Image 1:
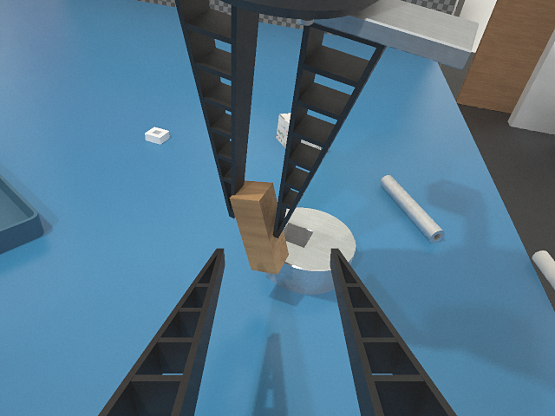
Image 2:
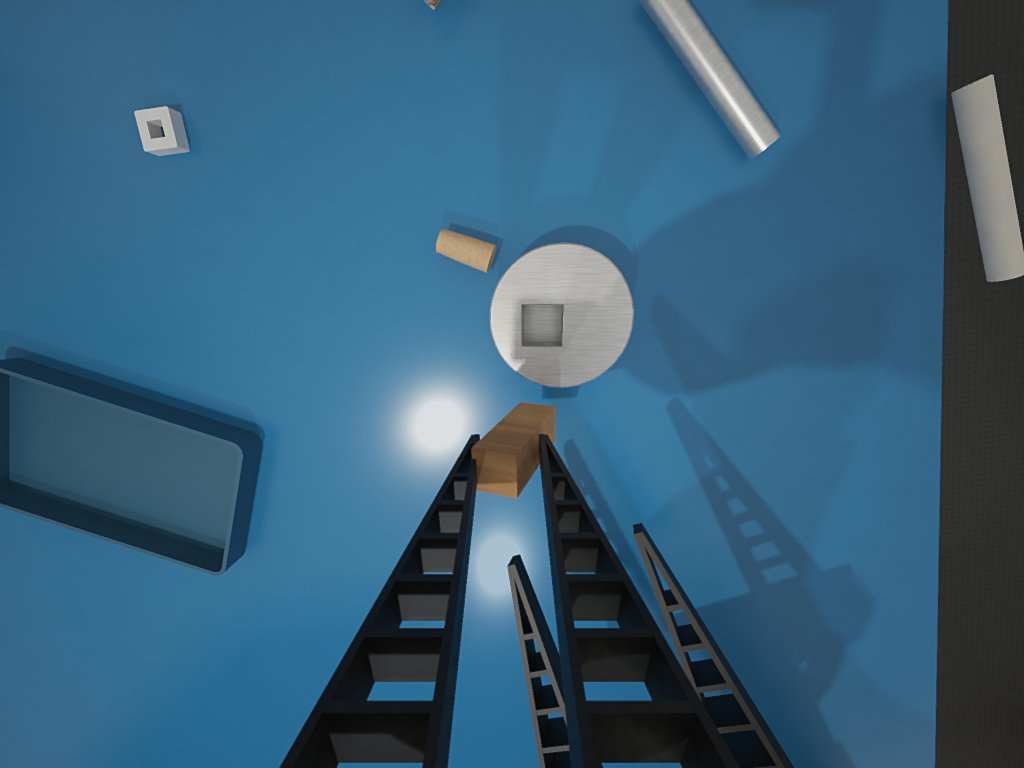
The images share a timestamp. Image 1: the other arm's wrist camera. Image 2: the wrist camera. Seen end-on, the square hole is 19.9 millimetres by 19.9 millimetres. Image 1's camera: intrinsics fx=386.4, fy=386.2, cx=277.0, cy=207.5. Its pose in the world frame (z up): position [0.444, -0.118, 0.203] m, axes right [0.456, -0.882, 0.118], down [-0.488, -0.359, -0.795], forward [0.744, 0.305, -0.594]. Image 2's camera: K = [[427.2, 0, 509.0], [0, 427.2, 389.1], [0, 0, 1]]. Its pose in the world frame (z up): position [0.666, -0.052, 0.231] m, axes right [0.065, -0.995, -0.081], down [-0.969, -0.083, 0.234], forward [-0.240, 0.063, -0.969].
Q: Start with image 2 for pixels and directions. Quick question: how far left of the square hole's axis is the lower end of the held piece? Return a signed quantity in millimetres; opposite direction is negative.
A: 1.3

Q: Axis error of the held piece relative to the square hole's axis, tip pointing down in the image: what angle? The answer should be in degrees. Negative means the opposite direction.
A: -5

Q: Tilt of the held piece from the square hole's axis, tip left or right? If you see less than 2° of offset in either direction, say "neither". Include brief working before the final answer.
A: Tip at (537, 421)
50 mm back along its center line: (497, 469)
If it were straight, that would be at (535, 463)
The difference has a component of 38.4 px left
At about 2.67 px/mm, that's 38.4 / 2.67 = 14.4 mm
Its back end leans asin(14.4 / 50) = 17° that way, so its tip points right
Answer: right

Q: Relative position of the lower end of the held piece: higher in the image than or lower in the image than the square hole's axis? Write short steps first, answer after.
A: Tip at (537, 421), square hole at (542, 325)
Gap along the axis ≈ 10.3 mm
Pushed straight in, it lands at (537, 415)
Its miss has a component of 89.5 px down in the image
Scale that way ≈ 1.99 px/mm
Offset = 89.5 / 1.99 = 45.0 mm
Answer: lower
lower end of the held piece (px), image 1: (270, 262)
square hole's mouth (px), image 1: (296, 234)
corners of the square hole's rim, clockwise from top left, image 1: (288, 222), (313, 231), (304, 247), (277, 237)
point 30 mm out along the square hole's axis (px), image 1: (302, 200)
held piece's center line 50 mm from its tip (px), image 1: (252, 194)
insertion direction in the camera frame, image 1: [-0.12, 0.80, 0.59]
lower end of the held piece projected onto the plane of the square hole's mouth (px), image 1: (268, 273)

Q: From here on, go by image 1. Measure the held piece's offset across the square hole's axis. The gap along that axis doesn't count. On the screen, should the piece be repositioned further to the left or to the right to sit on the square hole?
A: It should be repositioned further to the right.

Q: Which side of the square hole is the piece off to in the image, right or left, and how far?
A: Left, 13.7 mm

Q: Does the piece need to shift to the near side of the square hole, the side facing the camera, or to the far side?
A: far

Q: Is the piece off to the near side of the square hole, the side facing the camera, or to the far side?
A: near
